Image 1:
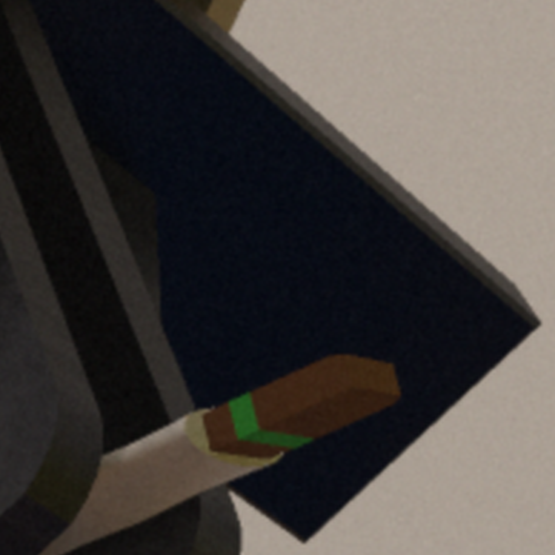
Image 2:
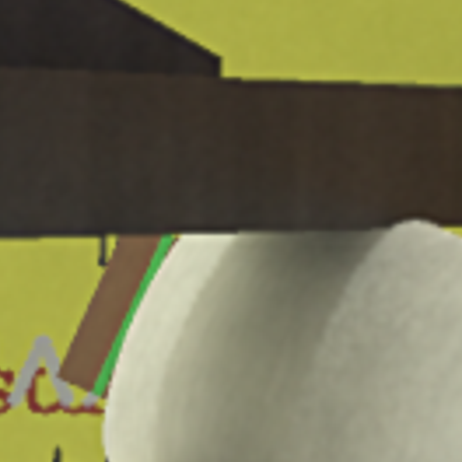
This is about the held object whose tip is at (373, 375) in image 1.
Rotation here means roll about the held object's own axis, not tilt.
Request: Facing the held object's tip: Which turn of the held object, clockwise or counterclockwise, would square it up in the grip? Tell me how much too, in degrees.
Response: Clockwise, 24 degrees
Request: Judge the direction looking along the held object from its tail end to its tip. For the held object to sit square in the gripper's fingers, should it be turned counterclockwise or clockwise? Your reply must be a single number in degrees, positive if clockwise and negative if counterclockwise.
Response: -24
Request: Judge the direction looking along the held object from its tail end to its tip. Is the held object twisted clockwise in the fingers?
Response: Yes
